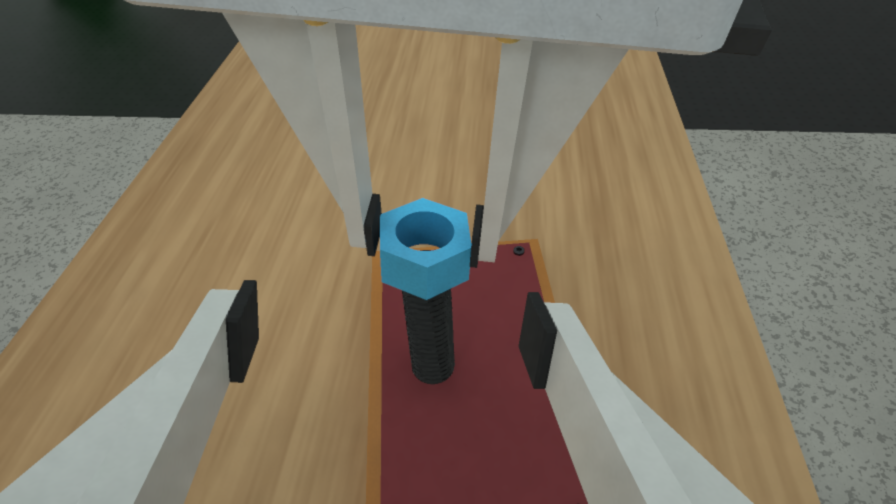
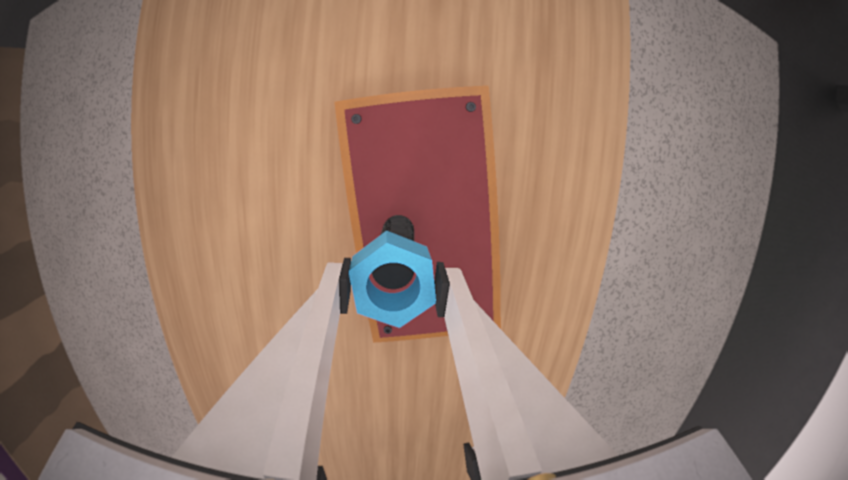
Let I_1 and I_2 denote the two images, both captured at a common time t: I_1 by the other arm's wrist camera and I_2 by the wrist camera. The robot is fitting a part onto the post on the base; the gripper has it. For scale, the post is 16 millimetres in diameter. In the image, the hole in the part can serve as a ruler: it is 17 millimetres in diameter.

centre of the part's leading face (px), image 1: (424, 263)
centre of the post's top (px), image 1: (424, 266)
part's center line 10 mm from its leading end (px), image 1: (424, 239)
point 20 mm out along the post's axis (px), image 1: (419, 216)
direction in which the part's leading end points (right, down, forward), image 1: [-0.04, 0.72, 0.70]
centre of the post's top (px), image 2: (392, 270)
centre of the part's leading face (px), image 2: (392, 271)
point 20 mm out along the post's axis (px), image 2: (388, 295)
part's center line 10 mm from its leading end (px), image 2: (393, 283)
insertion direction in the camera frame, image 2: [-0.03, -0.30, 0.95]
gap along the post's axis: 1.1 mm
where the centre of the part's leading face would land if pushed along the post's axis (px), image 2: (392, 269)
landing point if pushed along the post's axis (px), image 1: (424, 266)
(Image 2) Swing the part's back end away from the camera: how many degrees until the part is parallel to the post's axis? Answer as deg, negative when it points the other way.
1
